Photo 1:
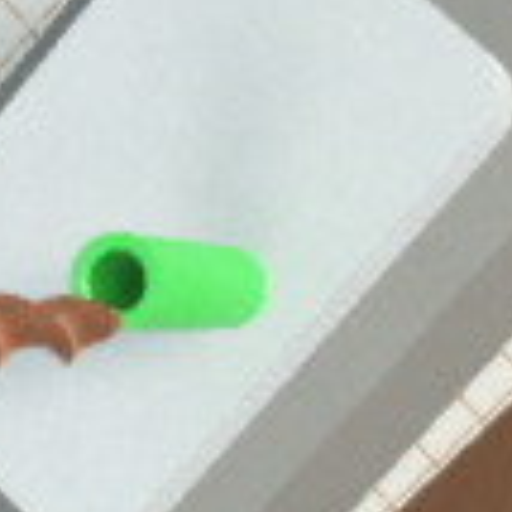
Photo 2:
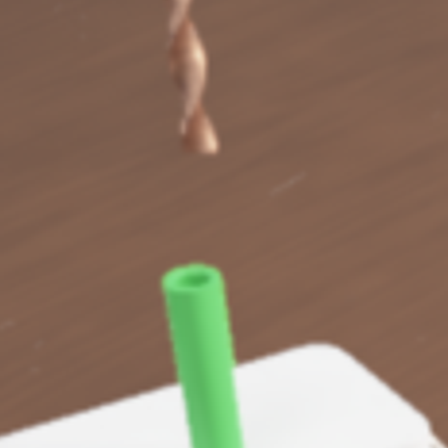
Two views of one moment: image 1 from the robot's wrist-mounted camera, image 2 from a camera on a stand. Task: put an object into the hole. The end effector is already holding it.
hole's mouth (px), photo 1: [114, 280]
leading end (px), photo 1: [90, 330]
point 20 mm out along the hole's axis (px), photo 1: [50, 276]
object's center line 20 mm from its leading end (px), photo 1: [11, 331]
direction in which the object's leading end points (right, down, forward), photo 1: [0.35, -0.01, 0.94]
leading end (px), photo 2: [199, 150]
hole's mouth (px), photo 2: [191, 278]
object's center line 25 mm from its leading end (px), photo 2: [180, 24]
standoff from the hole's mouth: 31 mm
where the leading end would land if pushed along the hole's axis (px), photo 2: [220, 294]
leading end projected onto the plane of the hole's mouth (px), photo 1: [185, 329]
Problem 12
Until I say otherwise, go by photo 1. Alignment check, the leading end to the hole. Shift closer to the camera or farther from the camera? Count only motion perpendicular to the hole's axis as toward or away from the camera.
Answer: farther
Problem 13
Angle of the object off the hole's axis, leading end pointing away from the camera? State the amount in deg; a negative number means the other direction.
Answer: 0
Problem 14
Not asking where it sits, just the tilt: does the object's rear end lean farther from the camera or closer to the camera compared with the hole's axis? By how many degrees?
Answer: 0 deg
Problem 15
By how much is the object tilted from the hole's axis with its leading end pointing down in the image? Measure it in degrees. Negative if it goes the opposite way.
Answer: 0
